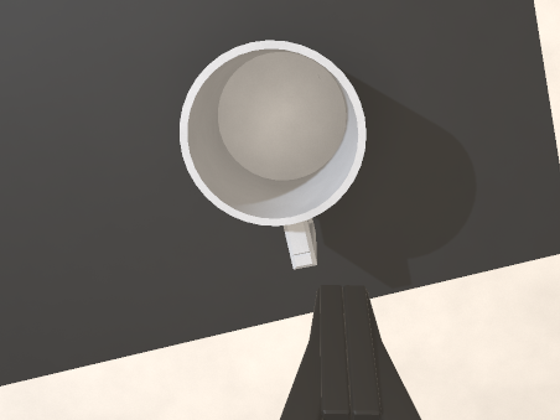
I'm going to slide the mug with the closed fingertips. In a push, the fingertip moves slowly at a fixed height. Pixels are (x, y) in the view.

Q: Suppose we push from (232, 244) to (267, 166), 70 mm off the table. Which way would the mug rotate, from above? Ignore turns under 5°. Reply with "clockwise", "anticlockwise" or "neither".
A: neither
